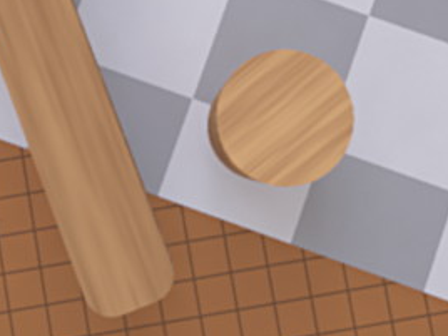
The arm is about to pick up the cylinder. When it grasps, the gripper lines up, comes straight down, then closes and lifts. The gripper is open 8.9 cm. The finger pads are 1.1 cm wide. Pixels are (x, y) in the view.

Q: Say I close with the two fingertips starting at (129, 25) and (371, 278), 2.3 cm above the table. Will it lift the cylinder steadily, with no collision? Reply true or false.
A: true
